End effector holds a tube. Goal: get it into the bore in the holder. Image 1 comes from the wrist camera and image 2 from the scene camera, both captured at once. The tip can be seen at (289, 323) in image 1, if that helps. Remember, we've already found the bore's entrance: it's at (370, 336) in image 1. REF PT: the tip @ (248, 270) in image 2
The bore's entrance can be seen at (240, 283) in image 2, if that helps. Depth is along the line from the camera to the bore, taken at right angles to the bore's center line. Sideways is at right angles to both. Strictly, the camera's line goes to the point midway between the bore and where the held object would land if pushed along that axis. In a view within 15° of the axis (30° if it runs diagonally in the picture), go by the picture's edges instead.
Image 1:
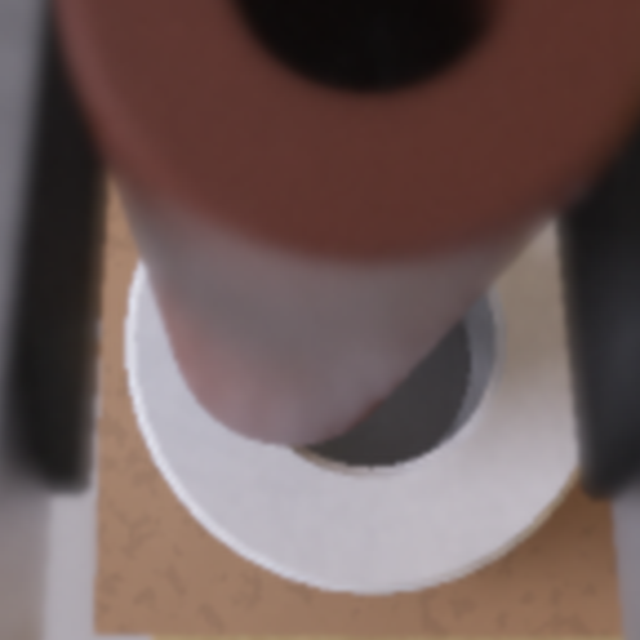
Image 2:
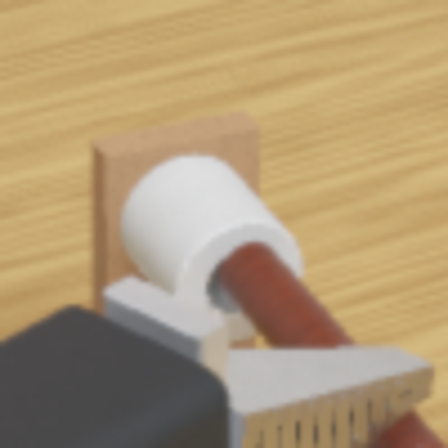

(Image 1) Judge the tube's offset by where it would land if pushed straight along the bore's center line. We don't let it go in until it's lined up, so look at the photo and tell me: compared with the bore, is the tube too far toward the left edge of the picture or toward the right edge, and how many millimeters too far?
Toward the left edge, 3.8 mm
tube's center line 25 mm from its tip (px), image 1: (304, 252)
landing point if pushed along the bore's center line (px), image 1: (288, 329)
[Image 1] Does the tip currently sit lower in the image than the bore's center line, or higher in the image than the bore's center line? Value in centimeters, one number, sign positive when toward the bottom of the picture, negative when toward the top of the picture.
-0.04
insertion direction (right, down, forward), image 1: [-0.02, 0.29, 0.96]
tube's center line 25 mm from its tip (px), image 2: (312, 344)
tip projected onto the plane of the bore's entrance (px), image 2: (242, 262)
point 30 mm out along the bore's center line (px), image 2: (316, 373)
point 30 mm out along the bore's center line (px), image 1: (419, 254)
